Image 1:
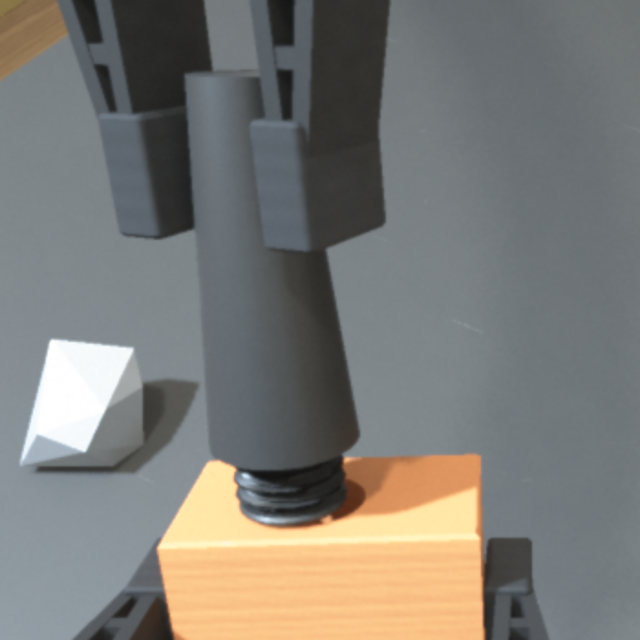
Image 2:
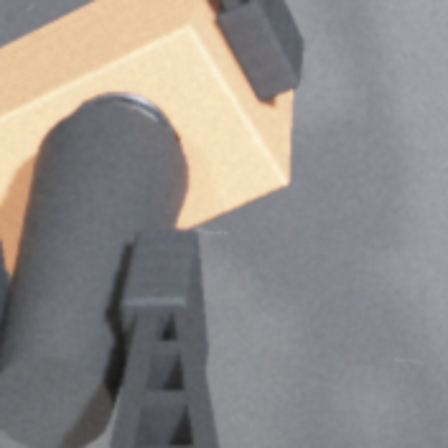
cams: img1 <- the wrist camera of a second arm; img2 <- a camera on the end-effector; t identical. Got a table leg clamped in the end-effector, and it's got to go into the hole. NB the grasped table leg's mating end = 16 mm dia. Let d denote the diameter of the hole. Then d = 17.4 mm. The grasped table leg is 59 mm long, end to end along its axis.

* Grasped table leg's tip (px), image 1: (293, 503)

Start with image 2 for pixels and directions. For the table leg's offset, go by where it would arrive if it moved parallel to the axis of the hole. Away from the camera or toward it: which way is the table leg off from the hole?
toward
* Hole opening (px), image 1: (307, 499)
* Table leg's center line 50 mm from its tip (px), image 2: (64, 354)
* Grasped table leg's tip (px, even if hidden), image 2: (122, 138)
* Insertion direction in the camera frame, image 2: [-0.01, -0.48, 0.88]
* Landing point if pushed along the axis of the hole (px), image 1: (294, 507)
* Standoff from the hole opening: 0.7 mm
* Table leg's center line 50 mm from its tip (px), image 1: (249, 147)
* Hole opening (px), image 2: (122, 153)
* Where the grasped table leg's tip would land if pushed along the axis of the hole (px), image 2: (122, 136)
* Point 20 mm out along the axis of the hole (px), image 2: (102, 228)

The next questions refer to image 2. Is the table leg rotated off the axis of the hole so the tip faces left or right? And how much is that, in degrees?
Right, 0.1°

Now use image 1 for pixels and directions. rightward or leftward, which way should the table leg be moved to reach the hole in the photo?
rightward
